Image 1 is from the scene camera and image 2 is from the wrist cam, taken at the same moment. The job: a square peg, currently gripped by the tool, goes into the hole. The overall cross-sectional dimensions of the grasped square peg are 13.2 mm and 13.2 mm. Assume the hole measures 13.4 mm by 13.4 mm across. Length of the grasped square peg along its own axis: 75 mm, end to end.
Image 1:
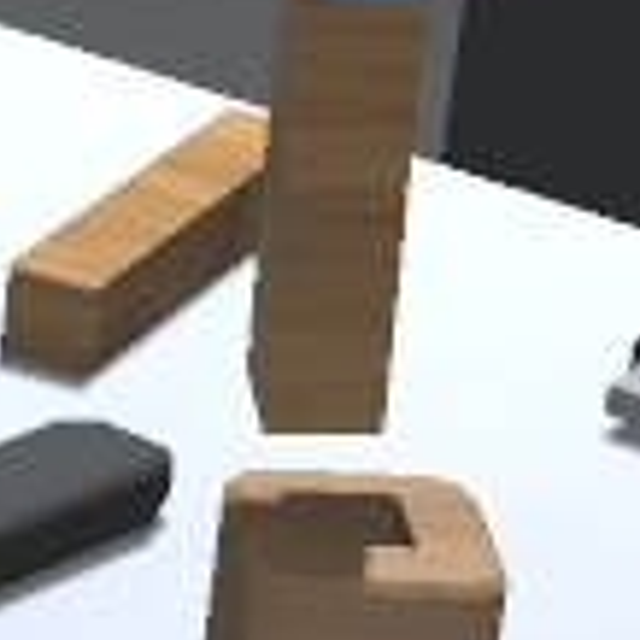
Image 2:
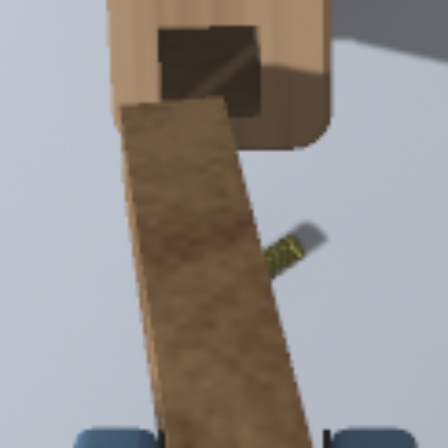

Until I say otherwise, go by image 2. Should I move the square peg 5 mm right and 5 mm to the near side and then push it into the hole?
Not yet. Tilt the square peg's back end 7° left and 3° to the near side, pivoting on its tip. Then make that move, and slide it straight in.
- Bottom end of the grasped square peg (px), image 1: (314, 405)
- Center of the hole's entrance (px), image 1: (347, 518)
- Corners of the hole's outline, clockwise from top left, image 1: (278, 489), (398, 495), (418, 548), (295, 542)
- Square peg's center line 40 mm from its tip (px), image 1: (345, 79)
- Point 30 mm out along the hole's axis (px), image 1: (382, 264)
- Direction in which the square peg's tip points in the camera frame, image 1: [-0.13, 0.85, 0.52]
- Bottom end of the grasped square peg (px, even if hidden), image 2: (172, 143)
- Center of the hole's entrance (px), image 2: (209, 72)
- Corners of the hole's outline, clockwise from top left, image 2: (157, 27), (259, 25), (261, 116), (161, 117)
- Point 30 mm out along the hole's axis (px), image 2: (210, 191)
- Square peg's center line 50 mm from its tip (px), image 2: (225, 417)
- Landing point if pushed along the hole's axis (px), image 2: (174, 101)
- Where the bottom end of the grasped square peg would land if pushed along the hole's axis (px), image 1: (302, 497)
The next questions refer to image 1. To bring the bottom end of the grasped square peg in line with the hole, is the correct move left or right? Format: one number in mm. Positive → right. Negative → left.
5
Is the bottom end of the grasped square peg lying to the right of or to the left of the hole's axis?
Left
